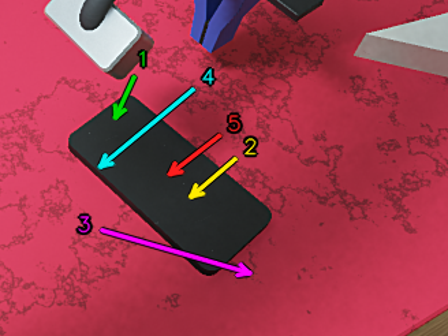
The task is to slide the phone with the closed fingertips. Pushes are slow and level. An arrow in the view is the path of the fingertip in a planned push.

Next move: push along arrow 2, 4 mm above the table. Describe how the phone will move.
It slides, and turns clockwise by about 25° (seen from above).
